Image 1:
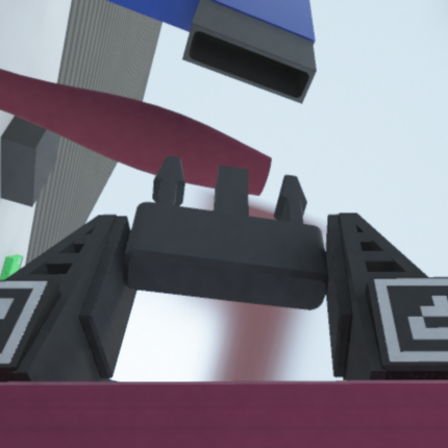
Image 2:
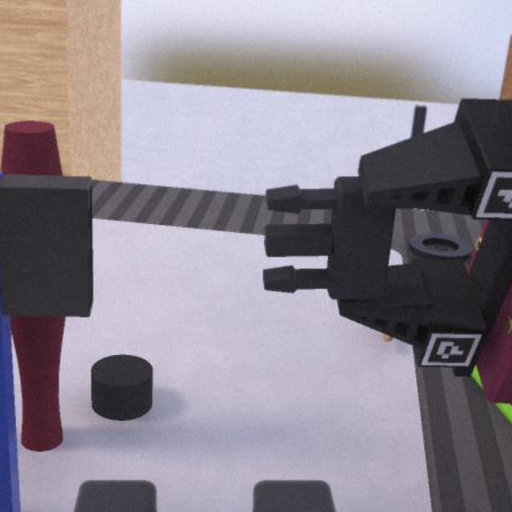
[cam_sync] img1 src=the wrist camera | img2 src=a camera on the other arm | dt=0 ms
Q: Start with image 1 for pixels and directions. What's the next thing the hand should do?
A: Swing the held buckle's tail end 3° to the left, pivoting on its leading end. Roll it 9° clockwise, as seen from its tail end. Move the held buckle 0.14 cm to the right and 0.75 cm nearer to the camera. Then slide it straight in.
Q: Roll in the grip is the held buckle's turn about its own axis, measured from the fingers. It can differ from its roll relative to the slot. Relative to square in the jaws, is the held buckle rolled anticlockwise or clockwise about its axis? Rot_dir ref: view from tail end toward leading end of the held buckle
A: clockwise
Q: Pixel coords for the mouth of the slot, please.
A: [249, 65]
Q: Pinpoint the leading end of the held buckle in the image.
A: [231, 178]
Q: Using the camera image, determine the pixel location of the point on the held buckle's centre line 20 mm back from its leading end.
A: [229, 231]
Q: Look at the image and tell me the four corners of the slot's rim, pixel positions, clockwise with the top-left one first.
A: [195, 29], [311, 73], [300, 99], [187, 57]
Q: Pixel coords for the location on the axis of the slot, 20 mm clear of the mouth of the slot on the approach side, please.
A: [246, 94]
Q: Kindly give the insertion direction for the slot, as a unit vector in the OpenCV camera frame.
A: [0.00, -0.66, 0.75]
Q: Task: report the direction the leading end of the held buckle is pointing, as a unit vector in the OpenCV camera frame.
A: [-0.04, -0.67, 0.74]
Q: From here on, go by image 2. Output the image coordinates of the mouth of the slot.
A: [91, 247]
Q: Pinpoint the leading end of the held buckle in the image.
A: [265, 240]
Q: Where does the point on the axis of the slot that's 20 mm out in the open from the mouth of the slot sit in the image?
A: [162, 249]
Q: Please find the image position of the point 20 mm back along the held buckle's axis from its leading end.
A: [333, 239]
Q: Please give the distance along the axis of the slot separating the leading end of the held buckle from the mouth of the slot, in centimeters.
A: 4.99
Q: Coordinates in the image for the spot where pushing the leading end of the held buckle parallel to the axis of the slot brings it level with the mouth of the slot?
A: [93, 236]
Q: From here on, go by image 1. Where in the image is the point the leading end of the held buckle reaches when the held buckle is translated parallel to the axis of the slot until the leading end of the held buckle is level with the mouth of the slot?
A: [242, 89]
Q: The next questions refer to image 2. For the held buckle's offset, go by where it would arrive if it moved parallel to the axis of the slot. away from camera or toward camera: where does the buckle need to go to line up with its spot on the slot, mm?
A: toward camera, 7.0 mm
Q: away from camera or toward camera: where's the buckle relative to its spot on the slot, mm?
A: away from camera, 7.0 mm
